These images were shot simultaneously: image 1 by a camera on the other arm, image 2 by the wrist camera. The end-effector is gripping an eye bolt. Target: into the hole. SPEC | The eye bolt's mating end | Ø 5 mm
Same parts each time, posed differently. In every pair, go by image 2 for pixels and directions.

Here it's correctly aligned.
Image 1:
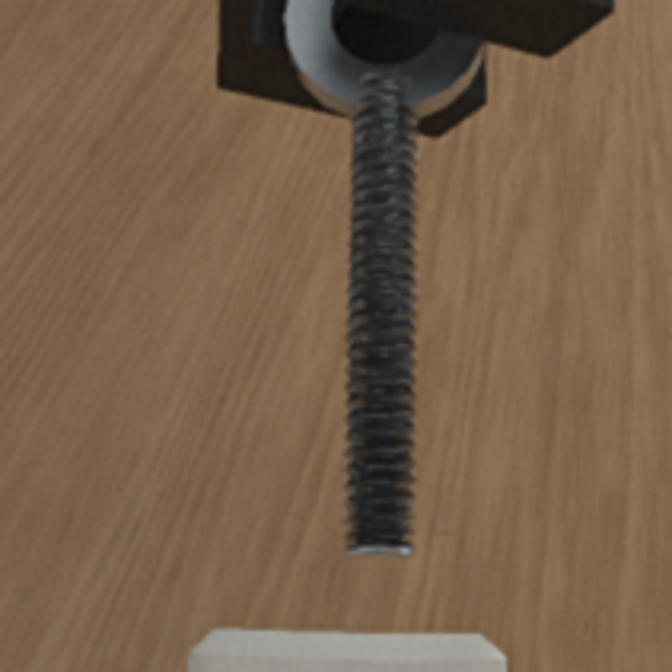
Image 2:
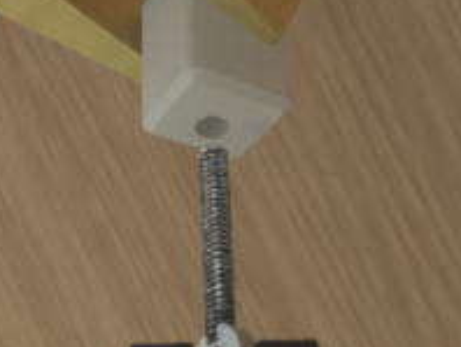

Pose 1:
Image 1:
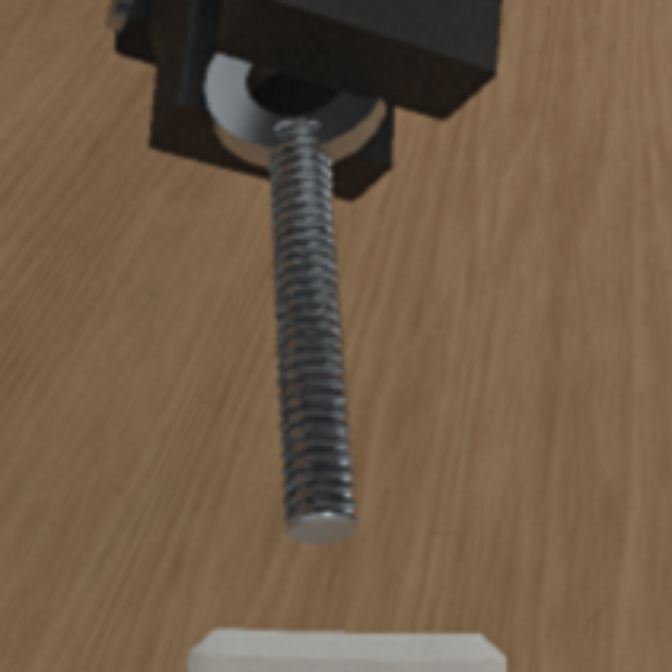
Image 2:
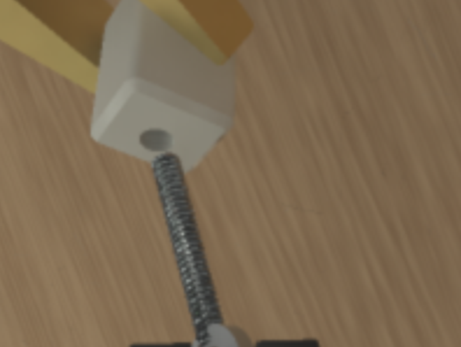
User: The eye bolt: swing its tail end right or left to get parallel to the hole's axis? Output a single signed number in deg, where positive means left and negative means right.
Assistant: 16.9
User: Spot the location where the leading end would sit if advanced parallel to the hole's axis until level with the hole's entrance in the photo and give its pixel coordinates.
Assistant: (168, 129)
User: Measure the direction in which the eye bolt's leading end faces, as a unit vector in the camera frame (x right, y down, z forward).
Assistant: [-0.24, -0.89, 0.40]

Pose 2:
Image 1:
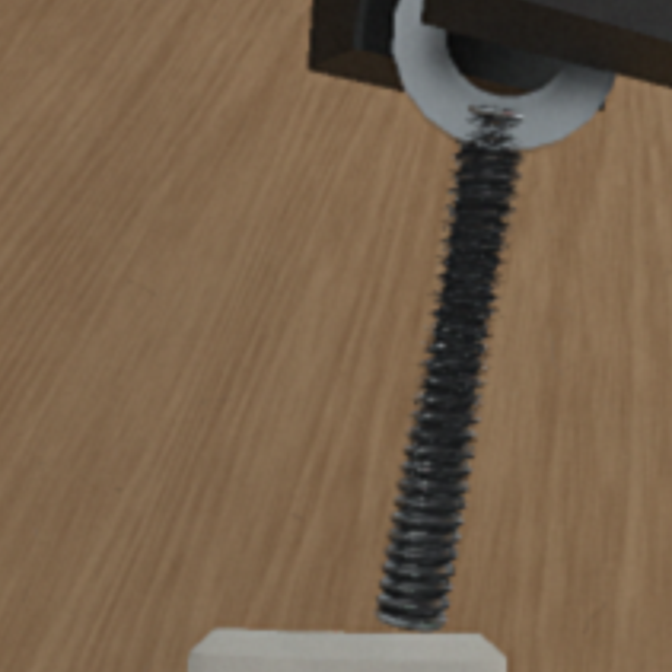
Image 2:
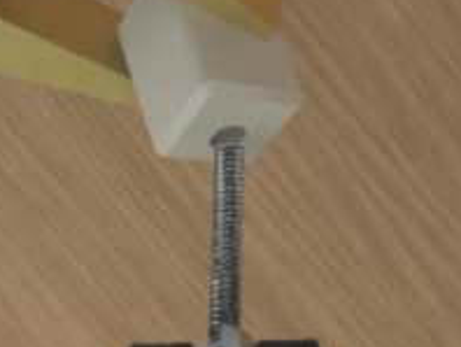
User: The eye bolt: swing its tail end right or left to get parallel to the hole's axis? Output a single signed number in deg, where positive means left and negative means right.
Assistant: -18.1
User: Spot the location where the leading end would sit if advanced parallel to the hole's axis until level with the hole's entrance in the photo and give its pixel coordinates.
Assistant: (228, 145)
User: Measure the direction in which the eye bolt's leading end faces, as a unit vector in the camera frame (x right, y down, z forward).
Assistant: [0.03, -0.93, 0.36]

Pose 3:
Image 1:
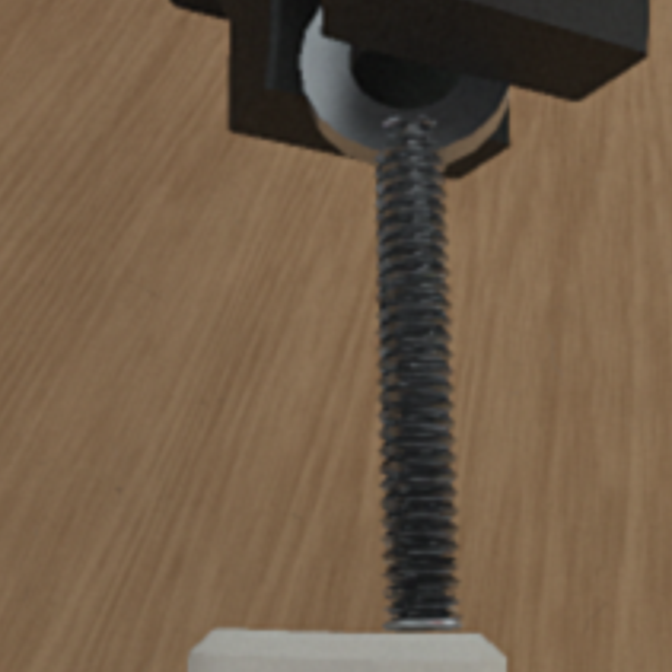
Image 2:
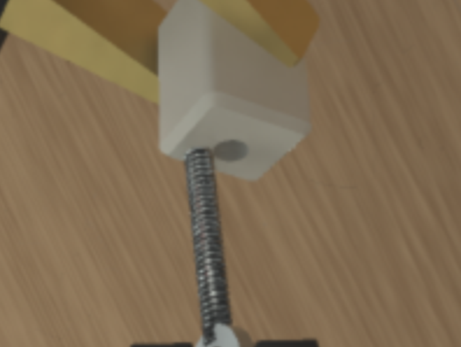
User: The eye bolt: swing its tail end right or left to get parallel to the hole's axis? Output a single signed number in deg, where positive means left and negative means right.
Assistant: 3.7
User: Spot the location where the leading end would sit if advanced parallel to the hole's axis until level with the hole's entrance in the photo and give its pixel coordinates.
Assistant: (198, 152)
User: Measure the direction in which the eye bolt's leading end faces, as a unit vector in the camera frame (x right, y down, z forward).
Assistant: [-0.10, -0.92, 0.39]

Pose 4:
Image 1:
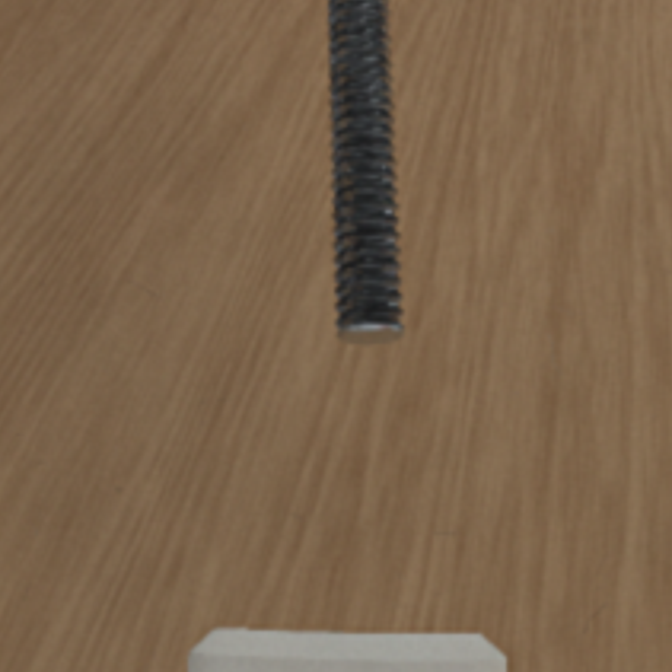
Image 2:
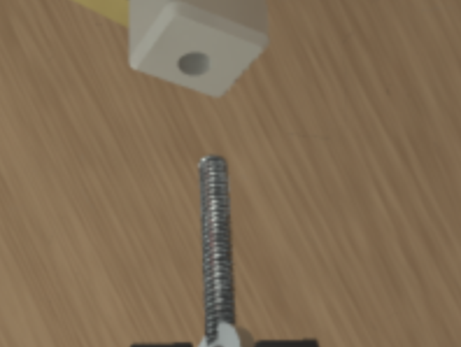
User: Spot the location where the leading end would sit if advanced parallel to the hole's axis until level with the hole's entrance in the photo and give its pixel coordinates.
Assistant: (209, 65)
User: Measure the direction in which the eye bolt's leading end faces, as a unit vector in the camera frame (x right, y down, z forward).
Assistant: [-0.03, -0.89, 0.46]
